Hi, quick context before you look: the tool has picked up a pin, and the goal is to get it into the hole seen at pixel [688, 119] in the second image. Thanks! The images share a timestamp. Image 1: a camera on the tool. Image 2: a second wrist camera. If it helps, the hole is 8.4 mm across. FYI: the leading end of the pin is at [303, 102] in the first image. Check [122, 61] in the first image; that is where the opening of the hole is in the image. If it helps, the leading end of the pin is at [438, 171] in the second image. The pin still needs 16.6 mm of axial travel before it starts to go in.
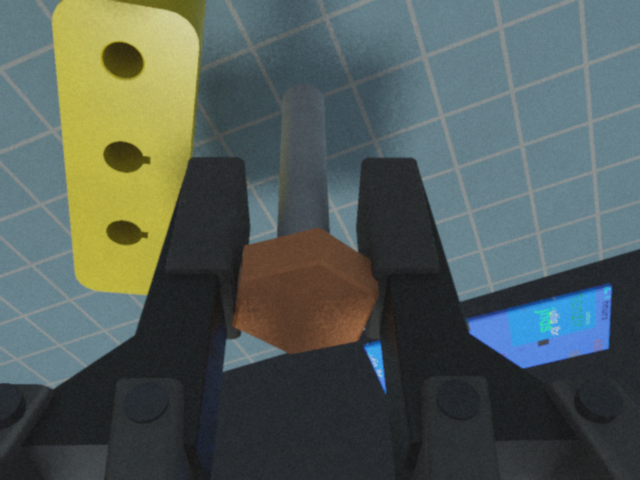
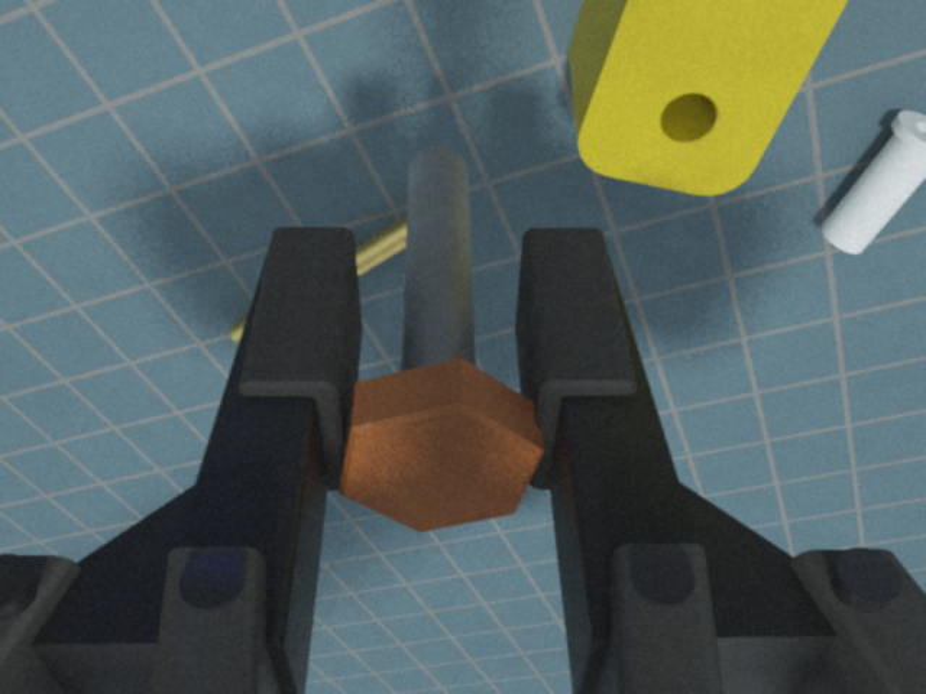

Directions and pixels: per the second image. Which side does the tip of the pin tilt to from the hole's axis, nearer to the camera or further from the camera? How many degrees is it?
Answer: 0°
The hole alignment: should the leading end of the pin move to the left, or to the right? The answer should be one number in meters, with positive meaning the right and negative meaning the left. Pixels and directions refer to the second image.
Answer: 0.0361
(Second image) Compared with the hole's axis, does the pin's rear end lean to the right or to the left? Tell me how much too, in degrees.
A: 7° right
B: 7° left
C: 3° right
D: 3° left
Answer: C
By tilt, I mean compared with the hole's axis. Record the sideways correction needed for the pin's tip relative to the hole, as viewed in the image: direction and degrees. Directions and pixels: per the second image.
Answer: Right, 3°
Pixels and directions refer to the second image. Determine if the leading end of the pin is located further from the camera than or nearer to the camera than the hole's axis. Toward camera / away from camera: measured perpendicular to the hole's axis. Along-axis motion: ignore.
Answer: Nearer
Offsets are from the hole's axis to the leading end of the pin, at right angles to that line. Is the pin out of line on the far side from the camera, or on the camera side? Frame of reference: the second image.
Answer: On the camera side, 7.3 mm.
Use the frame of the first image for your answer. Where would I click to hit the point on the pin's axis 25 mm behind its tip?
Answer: [303, 185]
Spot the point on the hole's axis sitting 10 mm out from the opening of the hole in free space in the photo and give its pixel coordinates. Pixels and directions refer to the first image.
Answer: [114, 86]
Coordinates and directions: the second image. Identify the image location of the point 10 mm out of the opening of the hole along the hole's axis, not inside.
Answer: [699, 157]
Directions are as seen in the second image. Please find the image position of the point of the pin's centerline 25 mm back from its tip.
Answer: [438, 292]
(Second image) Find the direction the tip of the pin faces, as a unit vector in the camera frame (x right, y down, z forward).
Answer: [-0.02, -0.71, 0.70]
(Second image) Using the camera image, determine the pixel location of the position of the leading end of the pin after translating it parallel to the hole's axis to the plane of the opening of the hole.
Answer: [444, 107]
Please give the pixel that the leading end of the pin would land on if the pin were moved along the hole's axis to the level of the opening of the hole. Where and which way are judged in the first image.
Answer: [298, 60]
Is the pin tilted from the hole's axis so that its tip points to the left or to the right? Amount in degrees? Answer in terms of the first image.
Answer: 3° right
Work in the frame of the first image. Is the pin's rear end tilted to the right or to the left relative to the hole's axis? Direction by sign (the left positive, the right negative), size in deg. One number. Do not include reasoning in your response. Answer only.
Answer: 3
